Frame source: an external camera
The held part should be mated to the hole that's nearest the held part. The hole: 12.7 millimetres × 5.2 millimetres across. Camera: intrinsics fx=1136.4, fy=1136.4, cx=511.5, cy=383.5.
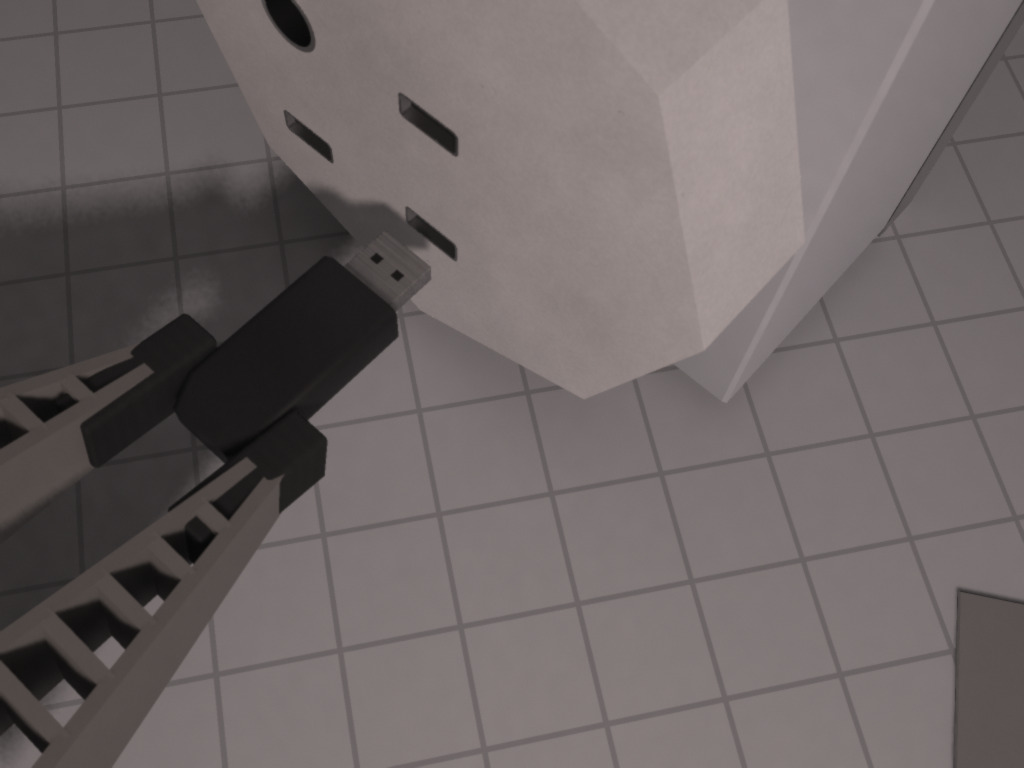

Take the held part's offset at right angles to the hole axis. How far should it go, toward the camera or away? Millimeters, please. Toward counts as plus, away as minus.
-5.9 mm
